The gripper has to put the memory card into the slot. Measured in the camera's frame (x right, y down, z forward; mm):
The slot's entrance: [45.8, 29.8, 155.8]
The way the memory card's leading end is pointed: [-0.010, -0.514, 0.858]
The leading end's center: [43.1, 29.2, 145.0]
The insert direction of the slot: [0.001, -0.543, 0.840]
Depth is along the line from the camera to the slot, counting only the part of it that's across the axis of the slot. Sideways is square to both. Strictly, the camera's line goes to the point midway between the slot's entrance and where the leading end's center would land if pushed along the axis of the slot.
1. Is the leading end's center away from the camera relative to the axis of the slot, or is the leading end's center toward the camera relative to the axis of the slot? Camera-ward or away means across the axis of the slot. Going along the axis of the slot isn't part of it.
Toward
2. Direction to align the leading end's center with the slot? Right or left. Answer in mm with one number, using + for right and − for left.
0.1
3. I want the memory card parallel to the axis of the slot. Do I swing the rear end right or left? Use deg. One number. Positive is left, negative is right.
1
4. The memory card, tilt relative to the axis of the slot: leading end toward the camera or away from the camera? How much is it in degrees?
Away, 2°
